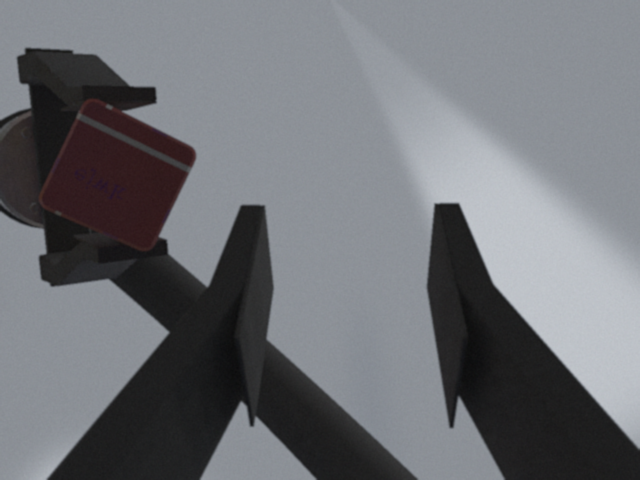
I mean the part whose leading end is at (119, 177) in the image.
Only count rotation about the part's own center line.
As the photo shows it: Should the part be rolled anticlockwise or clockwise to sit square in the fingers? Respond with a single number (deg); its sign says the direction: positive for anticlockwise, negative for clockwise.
29
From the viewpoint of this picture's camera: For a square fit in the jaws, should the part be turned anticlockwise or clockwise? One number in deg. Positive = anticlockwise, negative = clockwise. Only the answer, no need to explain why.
29
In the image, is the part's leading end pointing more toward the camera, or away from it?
Toward
